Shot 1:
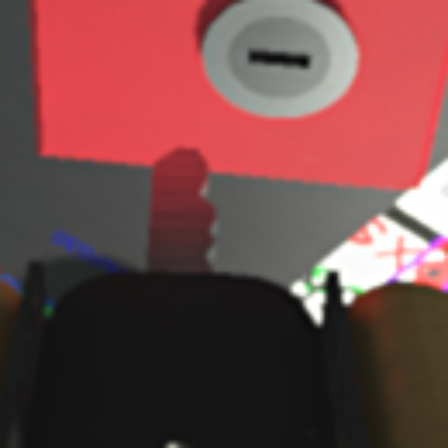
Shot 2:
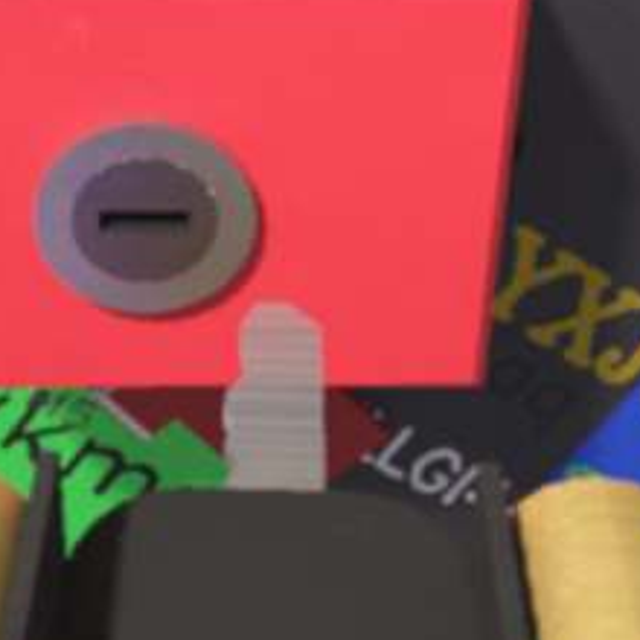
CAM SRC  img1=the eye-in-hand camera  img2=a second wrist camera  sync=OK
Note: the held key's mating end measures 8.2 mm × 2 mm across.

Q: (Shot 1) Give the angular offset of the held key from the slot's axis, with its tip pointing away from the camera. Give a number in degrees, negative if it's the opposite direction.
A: +4
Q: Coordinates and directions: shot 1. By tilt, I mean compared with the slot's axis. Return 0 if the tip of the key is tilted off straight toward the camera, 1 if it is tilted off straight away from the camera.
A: 1
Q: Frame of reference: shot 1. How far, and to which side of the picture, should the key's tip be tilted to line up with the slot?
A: 4° to the right
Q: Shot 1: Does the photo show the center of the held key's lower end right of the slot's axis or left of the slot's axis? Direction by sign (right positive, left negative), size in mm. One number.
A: -11.1
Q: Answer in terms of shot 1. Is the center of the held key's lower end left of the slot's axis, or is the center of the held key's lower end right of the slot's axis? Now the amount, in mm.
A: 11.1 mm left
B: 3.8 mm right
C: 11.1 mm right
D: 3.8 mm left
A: A
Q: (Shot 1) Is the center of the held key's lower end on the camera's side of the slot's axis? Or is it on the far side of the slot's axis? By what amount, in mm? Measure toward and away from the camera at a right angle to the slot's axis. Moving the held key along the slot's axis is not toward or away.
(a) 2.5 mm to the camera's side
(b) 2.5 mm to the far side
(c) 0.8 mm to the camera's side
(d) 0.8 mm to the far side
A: b
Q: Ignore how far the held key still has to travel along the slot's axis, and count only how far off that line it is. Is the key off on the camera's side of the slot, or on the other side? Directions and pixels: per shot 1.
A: the other side
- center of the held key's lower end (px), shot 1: (186, 153)
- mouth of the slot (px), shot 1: (279, 58)
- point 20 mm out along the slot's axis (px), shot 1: (276, 160)
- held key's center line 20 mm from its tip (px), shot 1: (184, 275)
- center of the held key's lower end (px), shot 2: (272, 311)
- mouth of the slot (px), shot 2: (144, 221)
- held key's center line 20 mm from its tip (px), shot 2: (268, 493)
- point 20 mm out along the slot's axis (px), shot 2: (141, 353)
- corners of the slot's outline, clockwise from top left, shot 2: (99, 210), (190, 210), (189, 232), (99, 232)
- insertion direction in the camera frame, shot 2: [-0.06, -0.40, 0.92]
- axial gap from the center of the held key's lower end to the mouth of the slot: 17.7 mm
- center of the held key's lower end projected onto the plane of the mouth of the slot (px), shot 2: (260, 199)
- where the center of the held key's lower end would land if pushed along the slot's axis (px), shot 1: (198, 65)
